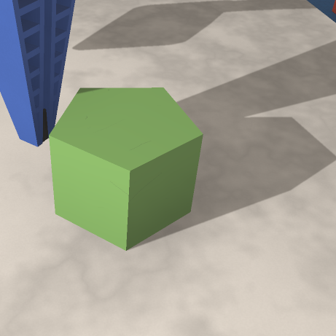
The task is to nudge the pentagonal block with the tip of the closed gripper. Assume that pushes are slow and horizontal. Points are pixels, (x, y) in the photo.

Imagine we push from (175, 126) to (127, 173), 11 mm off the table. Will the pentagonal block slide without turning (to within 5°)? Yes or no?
Yes
